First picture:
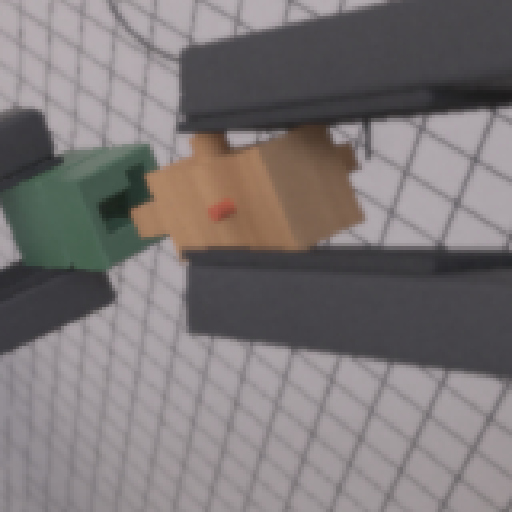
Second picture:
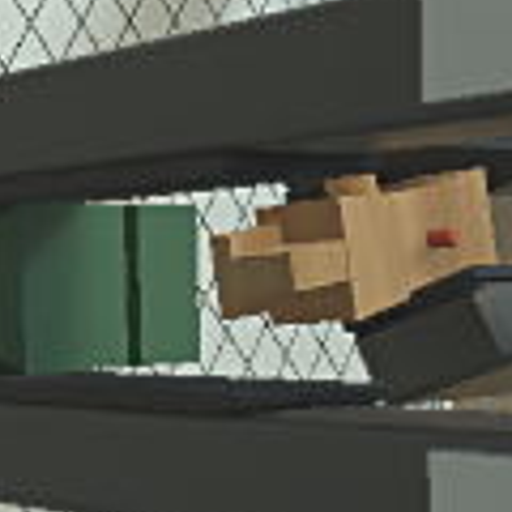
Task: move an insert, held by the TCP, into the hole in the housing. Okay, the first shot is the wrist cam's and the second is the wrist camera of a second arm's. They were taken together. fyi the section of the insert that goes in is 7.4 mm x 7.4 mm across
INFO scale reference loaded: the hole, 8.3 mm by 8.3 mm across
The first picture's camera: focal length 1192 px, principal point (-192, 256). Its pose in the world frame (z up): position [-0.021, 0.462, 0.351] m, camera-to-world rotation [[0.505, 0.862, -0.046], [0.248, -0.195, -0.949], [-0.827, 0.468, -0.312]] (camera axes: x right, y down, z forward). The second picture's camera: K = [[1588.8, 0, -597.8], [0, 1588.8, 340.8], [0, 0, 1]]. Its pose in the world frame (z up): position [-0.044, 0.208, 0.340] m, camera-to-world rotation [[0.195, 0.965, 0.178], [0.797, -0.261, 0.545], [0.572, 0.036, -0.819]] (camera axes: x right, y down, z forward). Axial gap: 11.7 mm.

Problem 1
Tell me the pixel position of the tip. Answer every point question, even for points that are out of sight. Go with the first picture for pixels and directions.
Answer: (160, 212)
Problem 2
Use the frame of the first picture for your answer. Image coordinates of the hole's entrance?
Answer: (130, 206)
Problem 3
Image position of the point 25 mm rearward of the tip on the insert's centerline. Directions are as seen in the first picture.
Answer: (286, 188)
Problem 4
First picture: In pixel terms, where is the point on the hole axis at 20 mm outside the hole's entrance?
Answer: (232, 203)
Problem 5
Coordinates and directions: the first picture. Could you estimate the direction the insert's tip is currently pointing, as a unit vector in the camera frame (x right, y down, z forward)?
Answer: [-0.20, 0.06, 0.98]
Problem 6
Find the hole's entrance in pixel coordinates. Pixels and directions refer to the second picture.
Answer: (129, 286)
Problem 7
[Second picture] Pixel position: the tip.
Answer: (252, 275)
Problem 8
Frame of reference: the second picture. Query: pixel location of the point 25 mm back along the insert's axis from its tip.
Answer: (422, 236)
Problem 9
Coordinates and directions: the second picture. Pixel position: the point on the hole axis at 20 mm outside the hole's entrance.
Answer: (264, 283)
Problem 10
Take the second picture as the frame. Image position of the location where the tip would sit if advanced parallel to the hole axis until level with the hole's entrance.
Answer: (171, 276)
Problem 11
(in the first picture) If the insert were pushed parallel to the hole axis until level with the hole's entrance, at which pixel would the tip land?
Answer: (105, 213)
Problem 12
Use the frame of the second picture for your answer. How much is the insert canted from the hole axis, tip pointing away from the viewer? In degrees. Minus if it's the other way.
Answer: 4
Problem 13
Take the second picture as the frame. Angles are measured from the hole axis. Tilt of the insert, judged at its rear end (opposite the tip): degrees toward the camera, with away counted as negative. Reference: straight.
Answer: 4°
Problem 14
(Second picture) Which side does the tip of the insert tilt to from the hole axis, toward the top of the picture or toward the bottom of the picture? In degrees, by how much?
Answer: Down, 7 degrees
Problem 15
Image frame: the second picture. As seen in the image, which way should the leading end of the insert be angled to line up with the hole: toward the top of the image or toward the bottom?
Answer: top
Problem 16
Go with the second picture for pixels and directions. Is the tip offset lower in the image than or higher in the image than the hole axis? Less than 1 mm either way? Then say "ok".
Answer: ok
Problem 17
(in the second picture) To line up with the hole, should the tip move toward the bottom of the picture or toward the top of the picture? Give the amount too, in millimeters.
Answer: Down, 1 mm
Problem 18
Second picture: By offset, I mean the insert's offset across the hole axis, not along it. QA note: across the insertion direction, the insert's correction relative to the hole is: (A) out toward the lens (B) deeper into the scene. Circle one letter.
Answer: B
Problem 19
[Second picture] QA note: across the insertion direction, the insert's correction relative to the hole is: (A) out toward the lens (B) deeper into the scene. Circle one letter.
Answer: B
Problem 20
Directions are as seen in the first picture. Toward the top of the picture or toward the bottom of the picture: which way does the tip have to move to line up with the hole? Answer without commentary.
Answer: Up
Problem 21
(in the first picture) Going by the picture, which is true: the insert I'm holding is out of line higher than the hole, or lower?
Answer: lower
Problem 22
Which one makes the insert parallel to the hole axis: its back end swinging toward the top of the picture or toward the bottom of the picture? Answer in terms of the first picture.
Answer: Down
